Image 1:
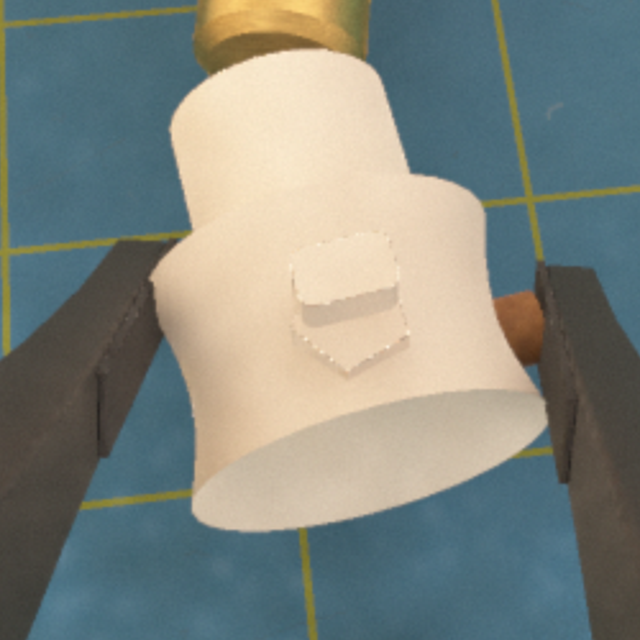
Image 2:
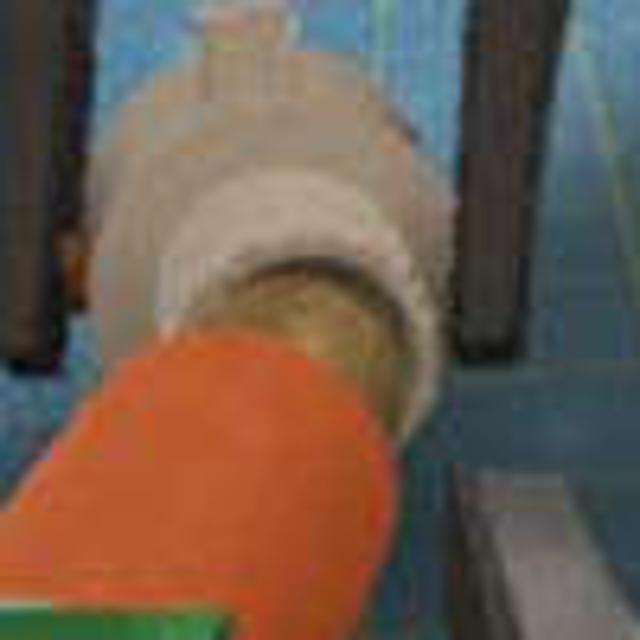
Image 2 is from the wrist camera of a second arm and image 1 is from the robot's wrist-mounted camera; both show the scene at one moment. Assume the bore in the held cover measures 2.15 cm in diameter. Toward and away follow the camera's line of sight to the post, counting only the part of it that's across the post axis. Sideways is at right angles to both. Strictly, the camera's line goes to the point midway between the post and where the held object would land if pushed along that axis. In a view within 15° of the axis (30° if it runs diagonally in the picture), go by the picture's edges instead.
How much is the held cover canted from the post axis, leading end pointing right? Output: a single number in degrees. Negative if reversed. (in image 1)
-18.0

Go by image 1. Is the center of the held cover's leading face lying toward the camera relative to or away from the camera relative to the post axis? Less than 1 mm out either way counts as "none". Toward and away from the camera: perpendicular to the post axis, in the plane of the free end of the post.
none

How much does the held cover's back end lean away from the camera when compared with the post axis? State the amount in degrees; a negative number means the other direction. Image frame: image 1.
-4.0

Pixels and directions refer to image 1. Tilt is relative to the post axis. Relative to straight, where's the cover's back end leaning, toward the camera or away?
It's leaning toward the camera.
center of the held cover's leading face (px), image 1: (277, 112)
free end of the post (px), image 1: (278, 70)
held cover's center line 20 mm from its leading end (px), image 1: (317, 258)
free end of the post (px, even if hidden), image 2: (297, 379)
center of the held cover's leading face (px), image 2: (306, 363)
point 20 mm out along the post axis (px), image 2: (339, 309)
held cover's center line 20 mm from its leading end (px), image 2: (283, 295)
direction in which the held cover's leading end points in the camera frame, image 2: [0.10, 0.39, -0.91]
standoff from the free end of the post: 5.5 mm
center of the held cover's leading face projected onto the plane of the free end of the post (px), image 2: (293, 384)
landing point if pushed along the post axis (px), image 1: (281, 72)

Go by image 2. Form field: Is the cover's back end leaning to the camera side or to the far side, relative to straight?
The back end leans 9.2° to the far side.
